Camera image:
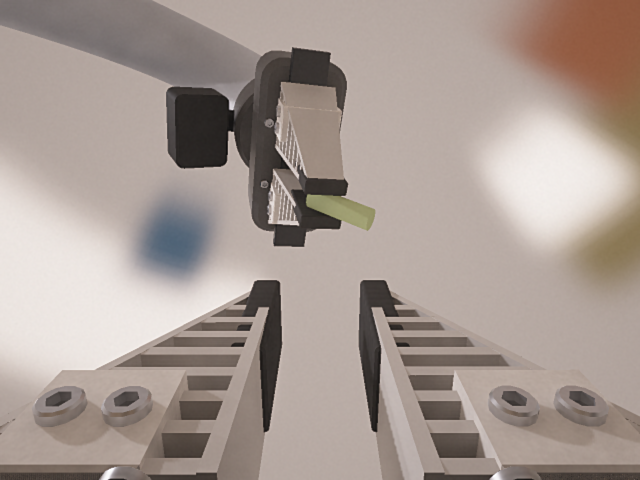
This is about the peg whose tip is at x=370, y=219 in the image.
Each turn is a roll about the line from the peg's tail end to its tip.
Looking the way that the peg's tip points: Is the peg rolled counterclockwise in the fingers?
yes
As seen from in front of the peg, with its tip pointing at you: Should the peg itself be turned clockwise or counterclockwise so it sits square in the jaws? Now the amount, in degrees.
counterclockwise, 8 degrees
